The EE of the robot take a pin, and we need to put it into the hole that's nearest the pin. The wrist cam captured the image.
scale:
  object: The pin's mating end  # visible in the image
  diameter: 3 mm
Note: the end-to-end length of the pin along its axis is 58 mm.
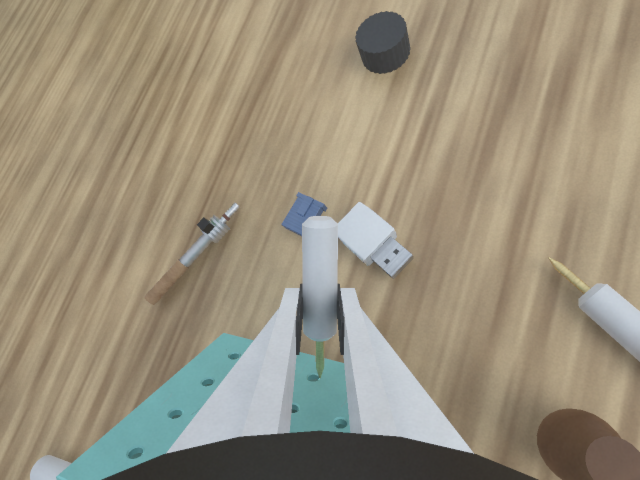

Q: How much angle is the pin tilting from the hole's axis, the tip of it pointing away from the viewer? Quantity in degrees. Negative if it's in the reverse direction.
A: -5

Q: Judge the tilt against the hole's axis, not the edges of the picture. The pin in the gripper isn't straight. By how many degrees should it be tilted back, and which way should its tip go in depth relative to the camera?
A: 5°, tip away from the camera

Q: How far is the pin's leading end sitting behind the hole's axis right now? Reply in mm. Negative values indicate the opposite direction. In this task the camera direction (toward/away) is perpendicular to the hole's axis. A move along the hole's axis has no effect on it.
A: -0.9

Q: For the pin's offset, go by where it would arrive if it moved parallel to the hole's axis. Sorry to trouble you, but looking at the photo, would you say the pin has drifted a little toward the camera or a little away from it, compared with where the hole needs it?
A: toward

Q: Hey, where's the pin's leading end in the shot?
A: [320, 378]

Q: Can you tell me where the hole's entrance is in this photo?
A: [313, 377]

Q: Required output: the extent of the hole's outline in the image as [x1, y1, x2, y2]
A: [307, 373, 318, 380]

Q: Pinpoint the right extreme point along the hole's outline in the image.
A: [318, 377]

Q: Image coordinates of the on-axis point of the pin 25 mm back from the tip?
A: [320, 312]

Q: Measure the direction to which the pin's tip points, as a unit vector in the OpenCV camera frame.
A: [0.00, 0.97, 0.26]

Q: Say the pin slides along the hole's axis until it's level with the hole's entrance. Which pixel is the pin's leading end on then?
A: [320, 378]

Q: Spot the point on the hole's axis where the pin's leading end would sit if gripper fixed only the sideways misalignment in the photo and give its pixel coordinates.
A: [313, 376]
